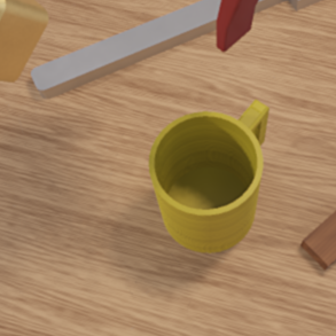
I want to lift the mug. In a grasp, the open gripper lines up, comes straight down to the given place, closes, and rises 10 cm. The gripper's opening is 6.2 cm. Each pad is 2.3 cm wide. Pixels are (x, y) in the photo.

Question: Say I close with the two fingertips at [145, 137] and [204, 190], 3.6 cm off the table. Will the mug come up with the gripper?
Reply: Yes
